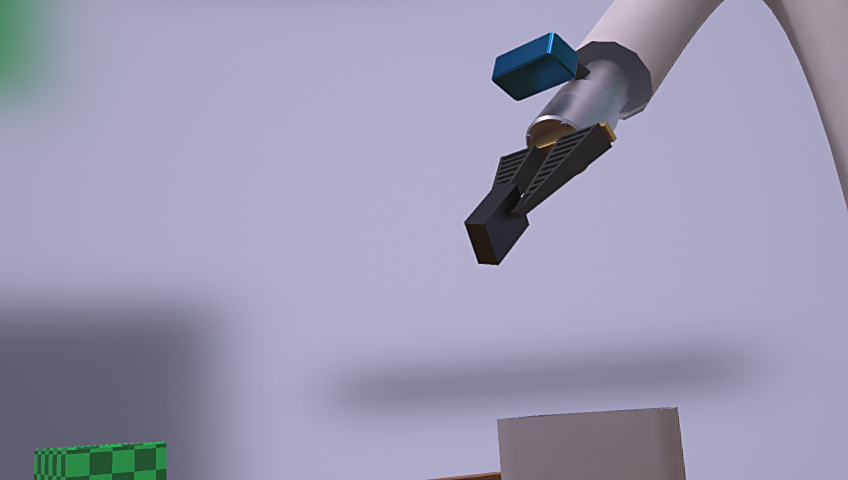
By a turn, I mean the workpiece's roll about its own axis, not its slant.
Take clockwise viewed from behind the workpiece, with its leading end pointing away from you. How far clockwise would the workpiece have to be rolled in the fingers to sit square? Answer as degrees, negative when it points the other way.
17

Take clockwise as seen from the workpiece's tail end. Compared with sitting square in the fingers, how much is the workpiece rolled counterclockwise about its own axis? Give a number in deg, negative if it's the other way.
17

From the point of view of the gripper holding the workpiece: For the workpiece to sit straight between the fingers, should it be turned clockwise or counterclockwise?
clockwise

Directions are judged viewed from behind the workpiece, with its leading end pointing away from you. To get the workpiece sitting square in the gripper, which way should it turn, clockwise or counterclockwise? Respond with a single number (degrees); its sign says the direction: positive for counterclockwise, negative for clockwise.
-17

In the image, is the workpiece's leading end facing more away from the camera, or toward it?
toward
